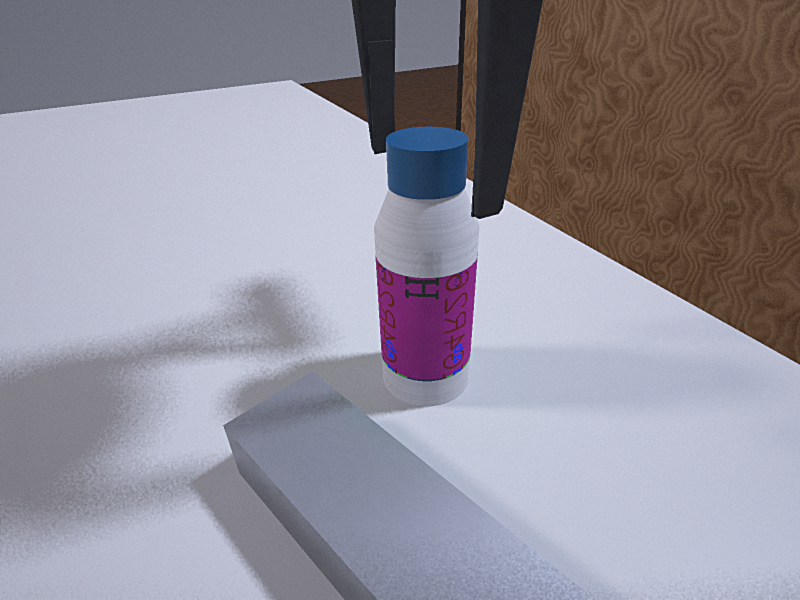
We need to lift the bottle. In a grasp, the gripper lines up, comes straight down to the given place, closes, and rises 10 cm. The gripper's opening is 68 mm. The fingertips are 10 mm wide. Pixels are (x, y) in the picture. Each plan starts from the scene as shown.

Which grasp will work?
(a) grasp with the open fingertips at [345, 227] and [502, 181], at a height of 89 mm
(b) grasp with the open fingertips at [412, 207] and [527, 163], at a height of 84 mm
(a)
